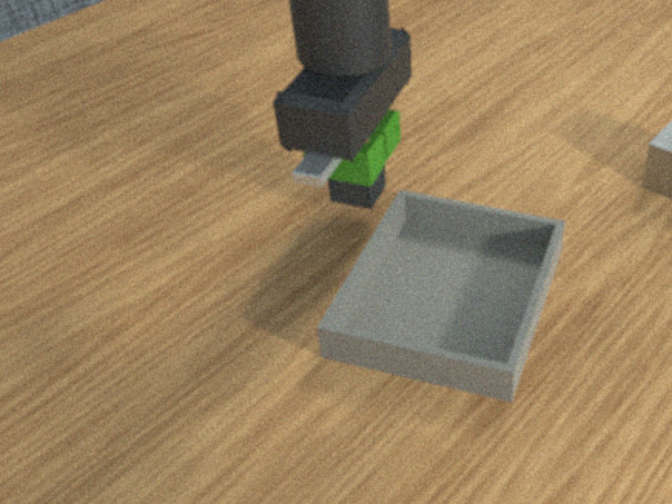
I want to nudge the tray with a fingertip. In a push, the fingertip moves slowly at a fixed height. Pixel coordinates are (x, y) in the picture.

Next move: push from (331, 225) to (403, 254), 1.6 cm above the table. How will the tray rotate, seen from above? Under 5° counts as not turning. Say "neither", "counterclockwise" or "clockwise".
neither
